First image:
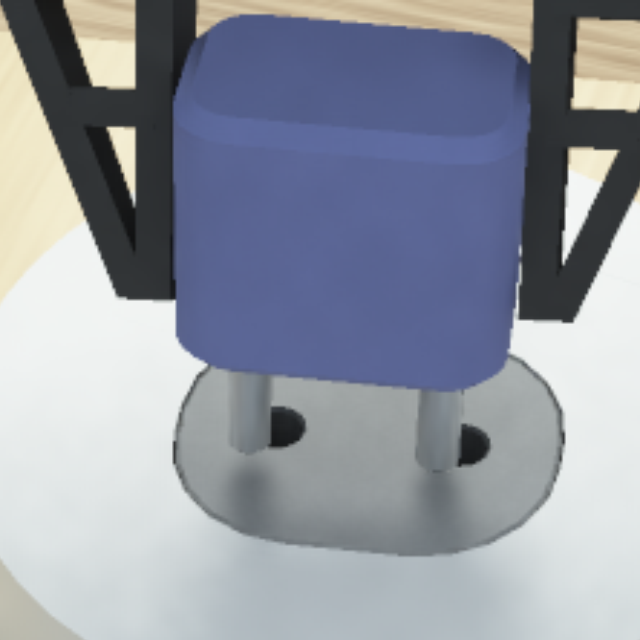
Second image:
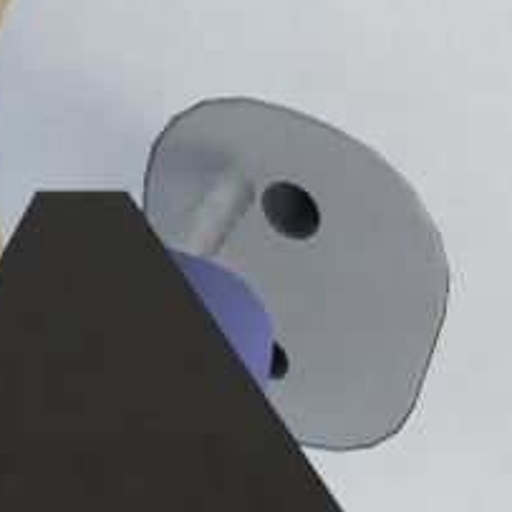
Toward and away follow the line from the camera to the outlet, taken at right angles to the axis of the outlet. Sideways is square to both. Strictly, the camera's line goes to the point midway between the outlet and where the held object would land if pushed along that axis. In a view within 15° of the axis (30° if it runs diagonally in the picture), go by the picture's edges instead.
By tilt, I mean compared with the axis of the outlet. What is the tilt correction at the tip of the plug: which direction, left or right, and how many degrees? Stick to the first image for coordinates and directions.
Right, 3°

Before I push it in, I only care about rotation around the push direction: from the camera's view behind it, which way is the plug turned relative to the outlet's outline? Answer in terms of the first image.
Counterclockwise

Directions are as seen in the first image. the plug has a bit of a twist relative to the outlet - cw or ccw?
ccw

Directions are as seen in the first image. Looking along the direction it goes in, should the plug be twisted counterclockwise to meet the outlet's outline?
No.

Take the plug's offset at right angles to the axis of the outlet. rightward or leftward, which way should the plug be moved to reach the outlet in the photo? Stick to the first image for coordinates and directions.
rightward

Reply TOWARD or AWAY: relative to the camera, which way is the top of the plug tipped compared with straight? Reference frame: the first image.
AWAY

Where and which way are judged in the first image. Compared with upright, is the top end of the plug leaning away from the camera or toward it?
away

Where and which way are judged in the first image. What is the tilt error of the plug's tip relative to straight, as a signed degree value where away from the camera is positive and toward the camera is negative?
-7°

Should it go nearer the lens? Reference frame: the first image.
No

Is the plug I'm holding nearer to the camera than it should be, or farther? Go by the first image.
It's nearer than it should be.

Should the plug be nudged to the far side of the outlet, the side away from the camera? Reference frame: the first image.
Yes
